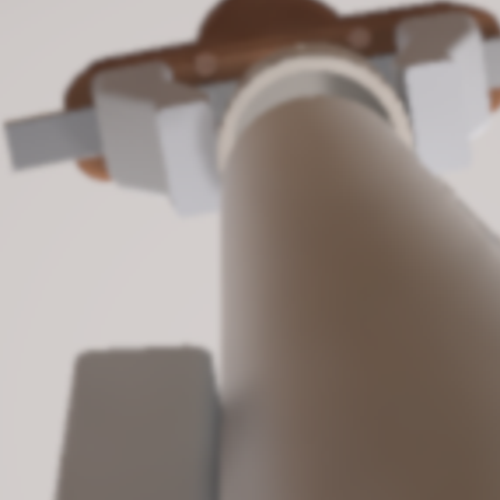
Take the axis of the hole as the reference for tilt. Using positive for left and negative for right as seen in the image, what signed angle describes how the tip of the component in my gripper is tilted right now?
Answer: 3°

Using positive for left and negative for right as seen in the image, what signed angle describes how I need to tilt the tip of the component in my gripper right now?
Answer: -3°
